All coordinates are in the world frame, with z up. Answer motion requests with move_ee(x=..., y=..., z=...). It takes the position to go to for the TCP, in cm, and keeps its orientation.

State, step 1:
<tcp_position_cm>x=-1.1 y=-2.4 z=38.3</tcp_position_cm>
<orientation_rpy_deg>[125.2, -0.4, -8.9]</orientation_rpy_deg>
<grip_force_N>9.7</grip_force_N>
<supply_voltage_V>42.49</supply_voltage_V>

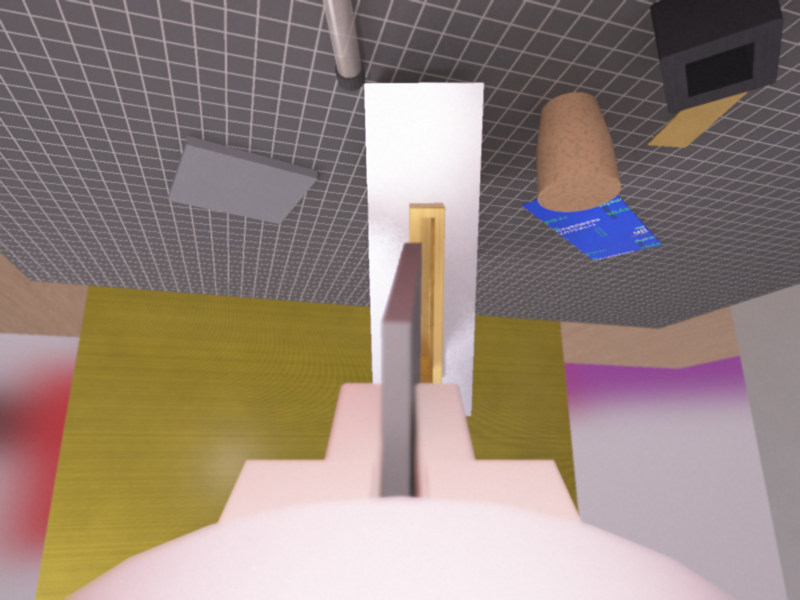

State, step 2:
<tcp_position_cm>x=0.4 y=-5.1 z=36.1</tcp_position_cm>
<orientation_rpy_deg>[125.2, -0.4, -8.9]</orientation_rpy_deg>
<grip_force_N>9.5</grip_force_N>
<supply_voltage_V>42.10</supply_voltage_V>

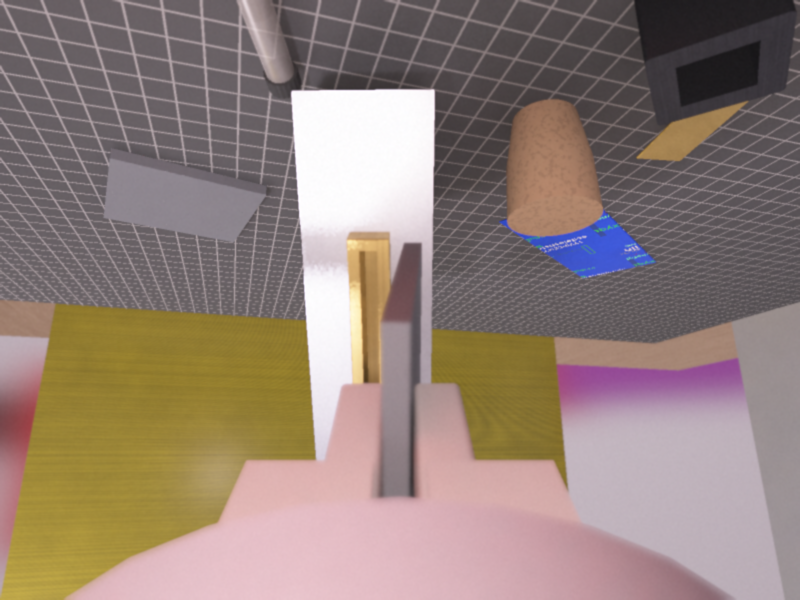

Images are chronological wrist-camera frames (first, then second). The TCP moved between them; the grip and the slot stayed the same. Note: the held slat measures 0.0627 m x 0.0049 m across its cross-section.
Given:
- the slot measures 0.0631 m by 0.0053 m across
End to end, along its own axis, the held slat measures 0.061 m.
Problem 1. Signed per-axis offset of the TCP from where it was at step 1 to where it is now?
x=1.5 y=-2.7 z=-2.2

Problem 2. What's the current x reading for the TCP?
0.4 cm

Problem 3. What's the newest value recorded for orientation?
[125.2, -0.4, -8.9]
